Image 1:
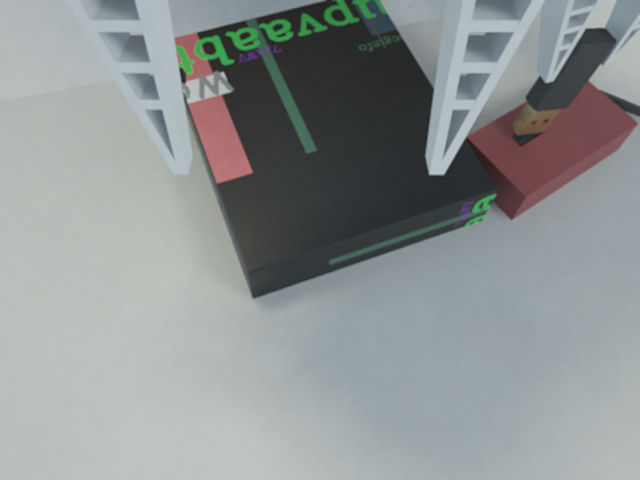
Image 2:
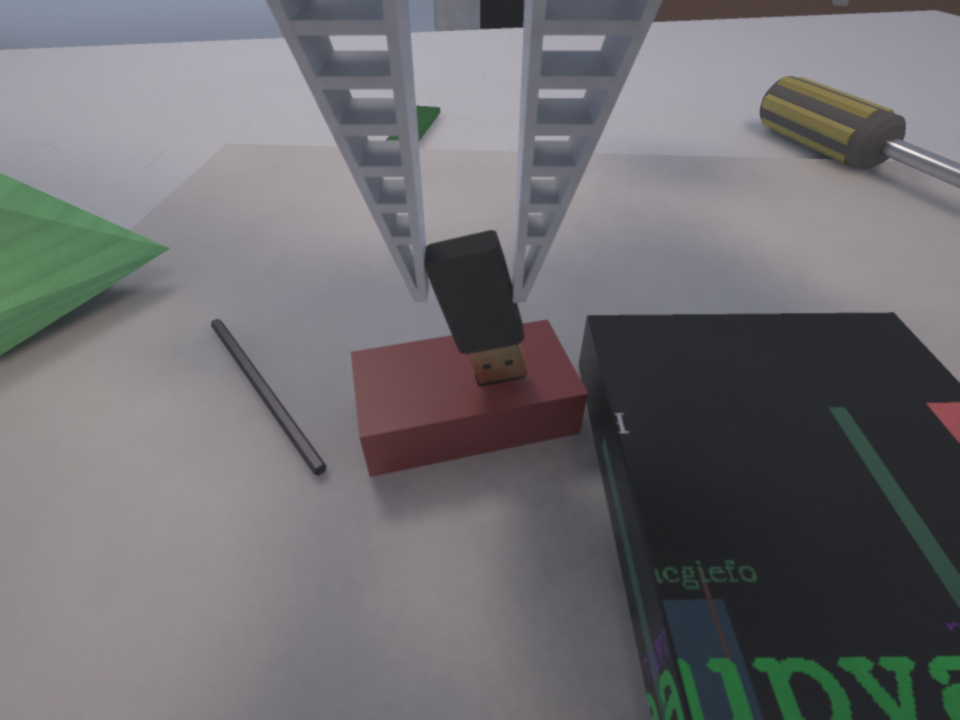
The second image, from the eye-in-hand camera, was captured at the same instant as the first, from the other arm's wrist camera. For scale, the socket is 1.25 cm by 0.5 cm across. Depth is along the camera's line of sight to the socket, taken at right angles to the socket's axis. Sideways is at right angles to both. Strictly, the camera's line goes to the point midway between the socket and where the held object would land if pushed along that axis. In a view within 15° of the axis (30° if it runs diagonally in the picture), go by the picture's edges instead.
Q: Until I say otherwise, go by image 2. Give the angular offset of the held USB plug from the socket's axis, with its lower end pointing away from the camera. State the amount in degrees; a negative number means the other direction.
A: 4

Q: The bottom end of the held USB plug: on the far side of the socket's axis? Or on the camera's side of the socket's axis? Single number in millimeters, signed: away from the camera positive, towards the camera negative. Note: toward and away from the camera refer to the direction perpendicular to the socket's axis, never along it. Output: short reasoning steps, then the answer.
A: Image 2: lower end at (502, 373), socket at (500, 375)
Image 1: lower end at (527, 129), socket at (528, 133)
Let g be the gap along the axis, d the offset away from image 2's camera, and s the offset to the right in image 2
s ≈ 0.6 mm
In image 2 it looks 0.6 mm out along the axis: 0.71 g + 0.71 d = 0.6
In image 1 it looks 1.2 mm out along the axis: 0.68 g - 0.49 d - 0.55 s = 1.2
Solving: g = 1.7 mm, d = -0.8 mm
Final answer: -0.8

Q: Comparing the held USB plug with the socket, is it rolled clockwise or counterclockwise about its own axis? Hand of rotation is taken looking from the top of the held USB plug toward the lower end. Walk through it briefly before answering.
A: Across its lower end, its midline runs from (479, 377) to (526, 368)
Matched to the socket, that would run from (480, 381) to (525, 364)
So it's rolled about 14° clockwise
Final answer: clockwise

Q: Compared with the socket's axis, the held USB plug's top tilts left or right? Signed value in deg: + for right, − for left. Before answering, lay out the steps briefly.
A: Lower end at (502, 373)
30 mm back along its center line: (470, 278)
If it were straight, that would be at (506, 270)
The difference has a component of 35.2 px left
At about 4.85 px/mm, that's 35.2 / 4.85 = 7.3 mm
Its top leans asin(7.3 / 30) = 14° that way, so its lower end points right
Final answer: -14
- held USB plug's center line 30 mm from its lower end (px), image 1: (578, 58)
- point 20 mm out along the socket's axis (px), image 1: (550, 94)
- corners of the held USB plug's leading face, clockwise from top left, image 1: (510, 126), (537, 123), (544, 132), (517, 135)
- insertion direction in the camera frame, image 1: [-0.03, 0.47, 0.88]
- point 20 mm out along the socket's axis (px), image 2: (502, 312)
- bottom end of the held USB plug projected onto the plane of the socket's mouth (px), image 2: (502, 378)
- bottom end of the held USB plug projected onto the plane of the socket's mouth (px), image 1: (526, 132)
